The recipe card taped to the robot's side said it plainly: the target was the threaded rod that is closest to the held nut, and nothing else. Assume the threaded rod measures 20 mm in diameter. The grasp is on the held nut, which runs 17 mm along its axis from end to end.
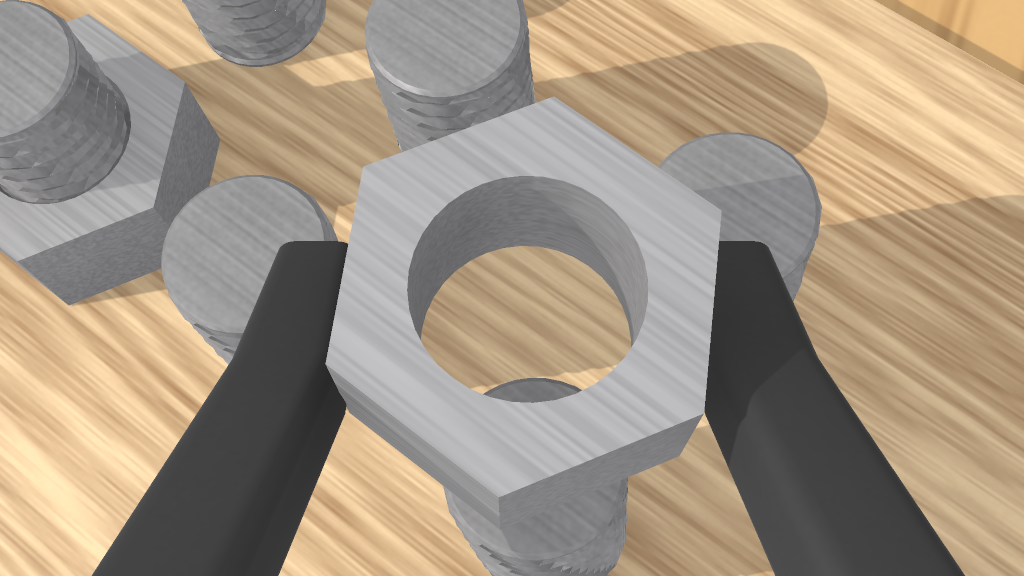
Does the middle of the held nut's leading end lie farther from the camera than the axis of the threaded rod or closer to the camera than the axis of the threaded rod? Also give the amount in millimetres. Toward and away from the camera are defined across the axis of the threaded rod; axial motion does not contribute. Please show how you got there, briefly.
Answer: Leading end at (525, 343), threaded rod at (534, 465)
Gap along the axis ≈ 9.9 mm
Pushed straight on, it lands at (531, 372)
Its miss has a component of 90.8 px farther from the camera
Scale that way ≈ 9.27 px/mm
Offset = 90.8 / 9.27 = 9.8 mm
Answer: 9.8 mm farther

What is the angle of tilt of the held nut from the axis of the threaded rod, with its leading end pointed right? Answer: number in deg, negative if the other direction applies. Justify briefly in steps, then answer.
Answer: Leading end at (525, 343)
10 mm back along its center line: (526, 311)
If it were straight, that would be at (518, 309)
The difference has a component of 7.3 px right
At about 10.93 px/mm, that's 7.3 / 10.93 = 0.7 mm
Its upper end leans asin(0.7 / 10) = 4° that way, so its leading end points left
Answer: -4

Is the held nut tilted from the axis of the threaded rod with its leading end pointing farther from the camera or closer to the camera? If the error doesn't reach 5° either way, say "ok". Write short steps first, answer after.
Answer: If it were straight, the held nut would be seen about 19° from end-on
It's seen about 17° from end-on
Its upper end leans 19 - 17 = 2° closer to the camera, so its leading end points farther from the camera
Answer: ok

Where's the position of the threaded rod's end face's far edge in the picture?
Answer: (516, 383)

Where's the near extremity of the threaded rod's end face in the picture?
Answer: (553, 551)

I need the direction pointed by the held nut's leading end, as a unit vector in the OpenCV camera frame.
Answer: [0.00, 0.34, 0.94]

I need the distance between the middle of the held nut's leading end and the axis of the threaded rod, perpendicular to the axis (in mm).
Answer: 10.0
